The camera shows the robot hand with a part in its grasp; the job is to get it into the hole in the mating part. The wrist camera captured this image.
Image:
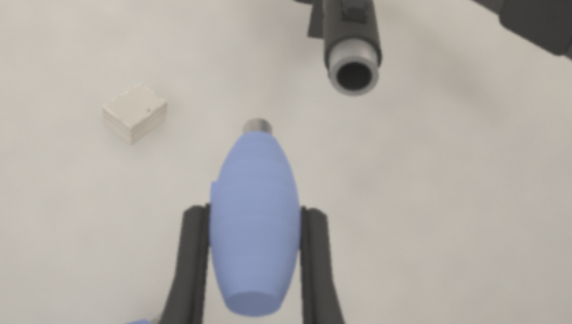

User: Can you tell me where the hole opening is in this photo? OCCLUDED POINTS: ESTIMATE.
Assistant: (354, 76)
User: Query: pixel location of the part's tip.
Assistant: (257, 128)
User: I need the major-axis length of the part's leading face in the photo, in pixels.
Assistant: 29
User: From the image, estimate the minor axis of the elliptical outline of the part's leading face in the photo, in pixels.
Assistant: 21
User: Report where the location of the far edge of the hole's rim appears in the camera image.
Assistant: (352, 90)
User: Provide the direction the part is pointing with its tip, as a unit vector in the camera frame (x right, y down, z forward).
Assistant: [0.01, -0.59, 0.81]
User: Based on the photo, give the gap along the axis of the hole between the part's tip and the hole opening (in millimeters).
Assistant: 6
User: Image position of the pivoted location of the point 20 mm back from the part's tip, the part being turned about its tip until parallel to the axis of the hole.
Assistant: (247, 187)
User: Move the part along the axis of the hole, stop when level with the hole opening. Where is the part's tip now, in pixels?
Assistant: (260, 113)
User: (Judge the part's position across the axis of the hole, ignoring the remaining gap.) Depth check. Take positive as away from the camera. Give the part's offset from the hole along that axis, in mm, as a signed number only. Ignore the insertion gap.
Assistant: +14
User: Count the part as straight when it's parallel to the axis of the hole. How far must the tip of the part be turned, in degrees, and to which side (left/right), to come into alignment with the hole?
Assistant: 5 degrees, right
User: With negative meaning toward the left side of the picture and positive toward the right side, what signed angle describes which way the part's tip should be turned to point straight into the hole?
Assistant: +5°
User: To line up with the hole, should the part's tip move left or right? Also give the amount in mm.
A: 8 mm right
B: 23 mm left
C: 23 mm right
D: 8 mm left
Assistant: C
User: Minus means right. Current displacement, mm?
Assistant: 23 mm
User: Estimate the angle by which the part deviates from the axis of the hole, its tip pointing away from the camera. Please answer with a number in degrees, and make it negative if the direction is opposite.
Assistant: -1
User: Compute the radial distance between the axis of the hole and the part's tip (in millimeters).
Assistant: 27
